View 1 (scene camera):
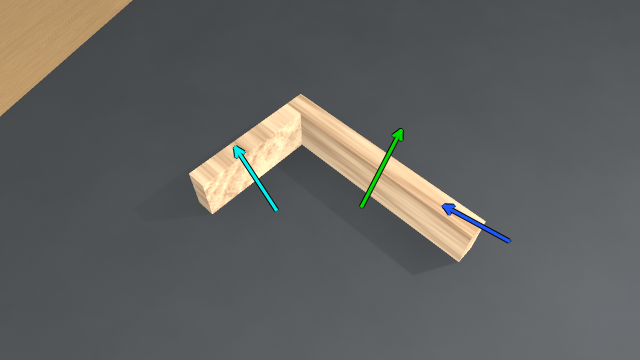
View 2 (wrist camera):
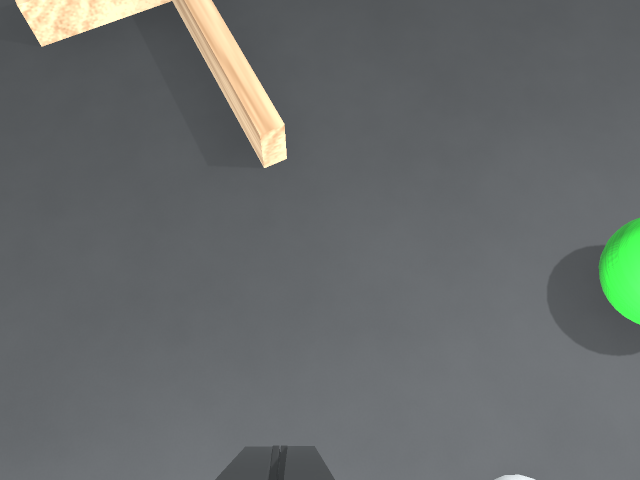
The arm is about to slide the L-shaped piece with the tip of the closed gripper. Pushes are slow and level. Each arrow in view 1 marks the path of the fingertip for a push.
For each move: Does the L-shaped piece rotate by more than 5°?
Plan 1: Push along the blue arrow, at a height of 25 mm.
No
